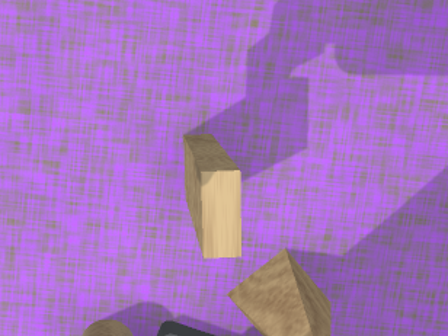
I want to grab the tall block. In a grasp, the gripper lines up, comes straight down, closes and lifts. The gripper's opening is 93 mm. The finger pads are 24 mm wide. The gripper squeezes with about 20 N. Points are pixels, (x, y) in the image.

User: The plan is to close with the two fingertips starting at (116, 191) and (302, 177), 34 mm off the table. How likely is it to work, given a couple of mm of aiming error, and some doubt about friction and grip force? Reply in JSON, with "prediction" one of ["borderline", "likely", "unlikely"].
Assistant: {"prediction": "likely"}
